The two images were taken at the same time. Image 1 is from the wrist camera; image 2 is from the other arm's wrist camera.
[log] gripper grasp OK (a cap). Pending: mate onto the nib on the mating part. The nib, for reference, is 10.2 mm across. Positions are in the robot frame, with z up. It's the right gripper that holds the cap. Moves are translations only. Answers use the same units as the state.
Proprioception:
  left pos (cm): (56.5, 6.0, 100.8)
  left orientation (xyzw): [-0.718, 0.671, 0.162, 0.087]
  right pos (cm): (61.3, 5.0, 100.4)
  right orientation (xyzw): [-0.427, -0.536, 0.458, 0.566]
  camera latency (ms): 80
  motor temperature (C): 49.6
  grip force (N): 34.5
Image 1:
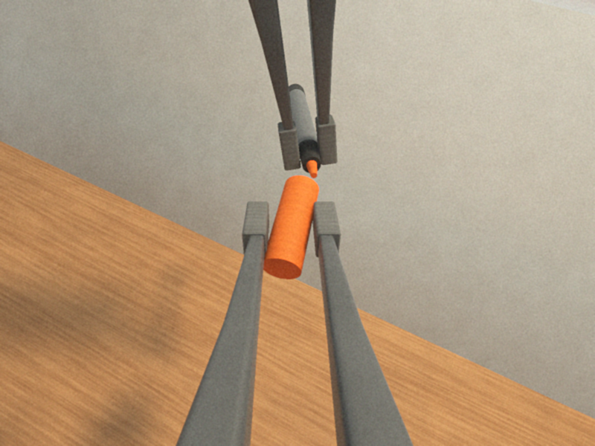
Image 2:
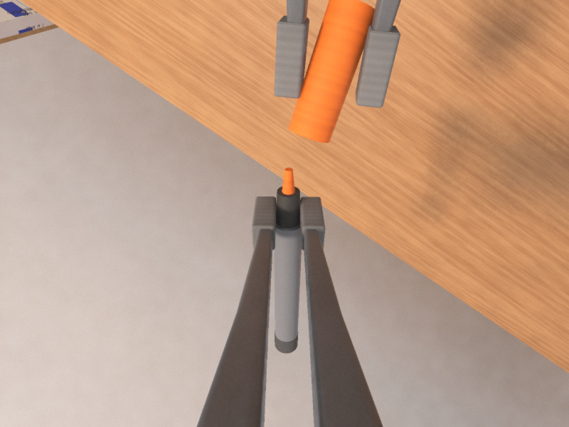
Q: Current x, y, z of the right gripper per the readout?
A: (61.3, 5.0, 100.4)
